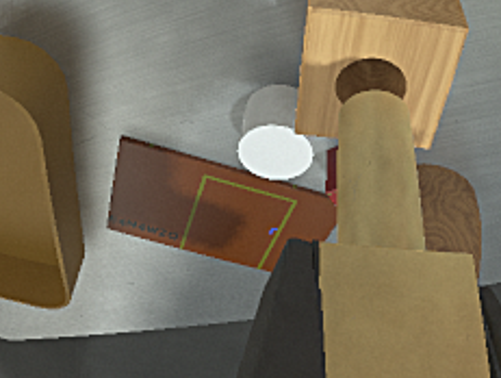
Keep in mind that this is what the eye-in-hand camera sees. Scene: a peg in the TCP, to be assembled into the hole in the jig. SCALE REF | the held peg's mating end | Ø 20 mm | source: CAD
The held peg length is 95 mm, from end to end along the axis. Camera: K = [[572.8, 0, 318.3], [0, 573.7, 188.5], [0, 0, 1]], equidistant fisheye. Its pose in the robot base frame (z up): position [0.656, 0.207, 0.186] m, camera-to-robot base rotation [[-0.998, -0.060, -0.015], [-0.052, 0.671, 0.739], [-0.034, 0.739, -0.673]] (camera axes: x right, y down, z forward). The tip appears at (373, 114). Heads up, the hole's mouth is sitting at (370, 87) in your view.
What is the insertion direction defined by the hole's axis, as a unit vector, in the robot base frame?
[0.00, 0.00, -1.00]
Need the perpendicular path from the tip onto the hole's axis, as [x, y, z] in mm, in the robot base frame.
[-0.2, 3.5, 0.0]
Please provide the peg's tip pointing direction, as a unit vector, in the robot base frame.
[0.01, -0.01, -1.00]
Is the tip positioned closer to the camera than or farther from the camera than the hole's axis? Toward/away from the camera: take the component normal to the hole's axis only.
closer
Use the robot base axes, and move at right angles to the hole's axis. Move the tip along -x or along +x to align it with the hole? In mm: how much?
0 mm
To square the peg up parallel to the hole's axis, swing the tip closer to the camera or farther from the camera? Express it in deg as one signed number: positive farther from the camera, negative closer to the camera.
1
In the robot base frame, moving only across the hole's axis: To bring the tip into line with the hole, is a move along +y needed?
yes
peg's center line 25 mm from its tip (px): (377, 180)
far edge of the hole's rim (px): (372, 114)
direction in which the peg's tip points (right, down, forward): [0.03, -0.75, 0.66]
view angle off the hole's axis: 38°
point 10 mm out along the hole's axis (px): (372, 108)
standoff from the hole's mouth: 17 mm
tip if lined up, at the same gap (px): (372, 123)
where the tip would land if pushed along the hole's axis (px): (371, 78)
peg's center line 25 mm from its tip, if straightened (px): (377, 179)
